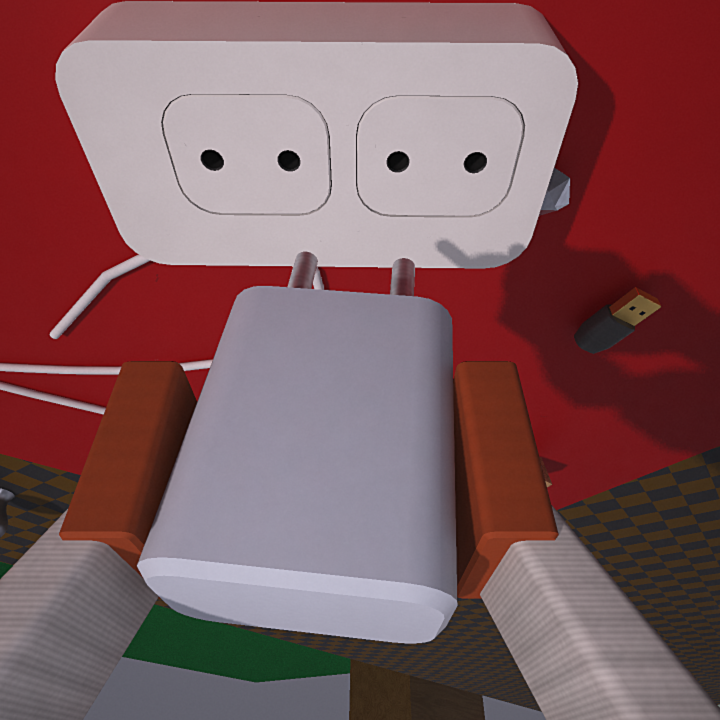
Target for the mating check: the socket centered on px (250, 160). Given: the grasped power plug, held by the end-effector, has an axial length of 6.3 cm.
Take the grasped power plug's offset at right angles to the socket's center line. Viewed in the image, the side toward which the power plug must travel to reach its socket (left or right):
Left
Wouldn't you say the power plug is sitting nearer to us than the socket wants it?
Yes
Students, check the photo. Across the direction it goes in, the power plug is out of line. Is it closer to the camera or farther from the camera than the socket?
Closer
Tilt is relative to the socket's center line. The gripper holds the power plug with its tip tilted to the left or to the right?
The tip is tilted to the right.
